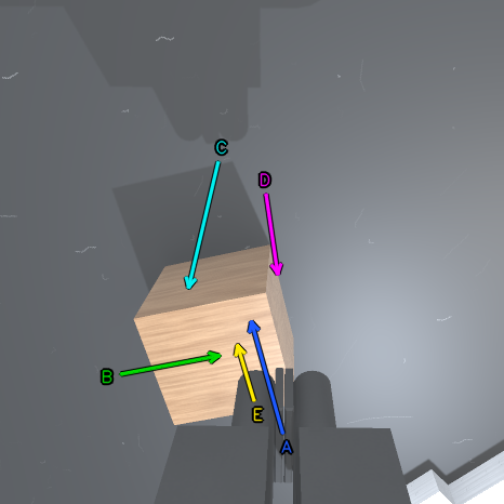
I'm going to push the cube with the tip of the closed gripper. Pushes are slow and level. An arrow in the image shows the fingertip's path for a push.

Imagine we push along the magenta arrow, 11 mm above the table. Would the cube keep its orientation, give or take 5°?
No.

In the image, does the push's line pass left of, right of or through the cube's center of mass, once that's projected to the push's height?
Right of it

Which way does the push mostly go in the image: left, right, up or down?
down

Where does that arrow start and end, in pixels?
From (266, 194) to (277, 273)
